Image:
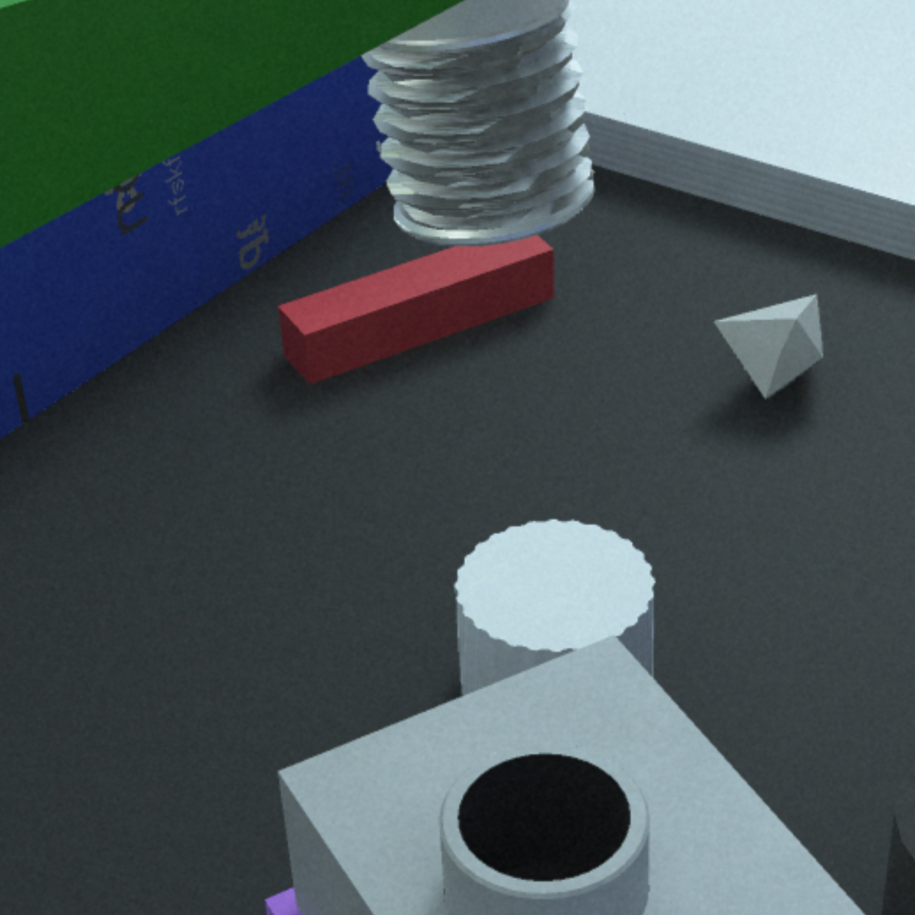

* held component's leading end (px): (494, 206)
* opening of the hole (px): (544, 815)
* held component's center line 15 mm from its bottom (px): (467, 26)
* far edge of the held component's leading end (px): (495, 170)
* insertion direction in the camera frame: [0.03, 0.76, 0.65]
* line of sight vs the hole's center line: 43°
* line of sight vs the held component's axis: 68°
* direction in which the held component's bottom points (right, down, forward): [0.14, 0.84, 0.52]
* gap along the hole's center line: 69.9 mm
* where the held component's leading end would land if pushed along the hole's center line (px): (517, 800)
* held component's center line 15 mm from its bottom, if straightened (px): (488, 36)
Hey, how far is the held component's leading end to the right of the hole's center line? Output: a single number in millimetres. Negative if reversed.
-2.7
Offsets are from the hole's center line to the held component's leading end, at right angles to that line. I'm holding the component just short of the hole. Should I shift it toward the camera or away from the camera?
I should shift it toward the camera.
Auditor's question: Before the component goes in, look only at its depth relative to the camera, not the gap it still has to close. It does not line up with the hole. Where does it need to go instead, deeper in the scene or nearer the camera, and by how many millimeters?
Nearer the camera, 2.1 mm
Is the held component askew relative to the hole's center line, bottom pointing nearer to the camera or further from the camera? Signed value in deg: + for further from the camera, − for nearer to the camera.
-9
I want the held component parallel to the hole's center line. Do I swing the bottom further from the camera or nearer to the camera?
further
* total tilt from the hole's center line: 11°
